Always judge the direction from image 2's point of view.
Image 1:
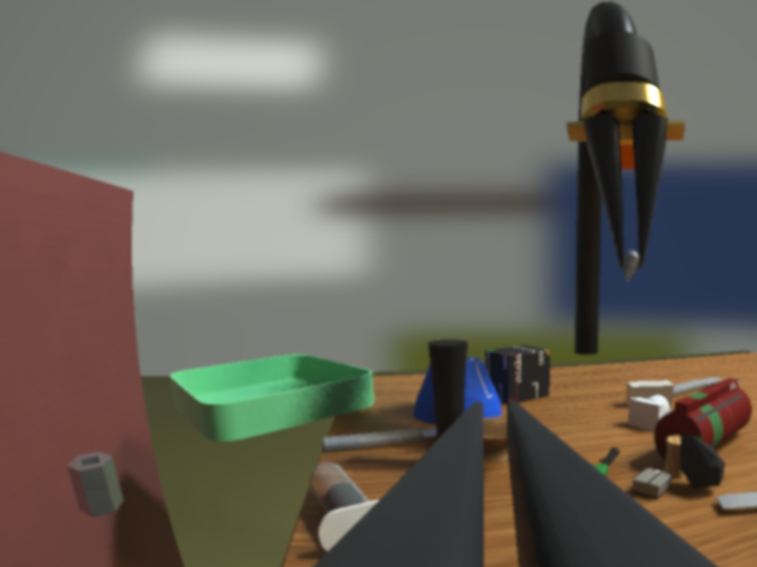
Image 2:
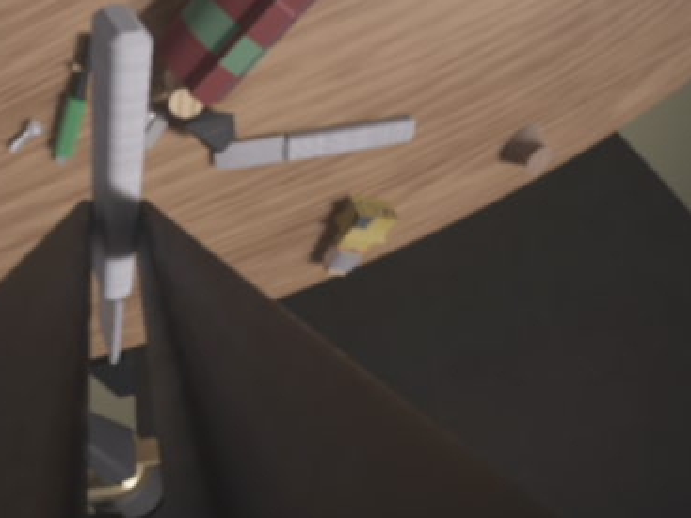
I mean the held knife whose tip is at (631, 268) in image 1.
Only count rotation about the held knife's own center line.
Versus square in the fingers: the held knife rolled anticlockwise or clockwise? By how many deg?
anticlockwise, 16°
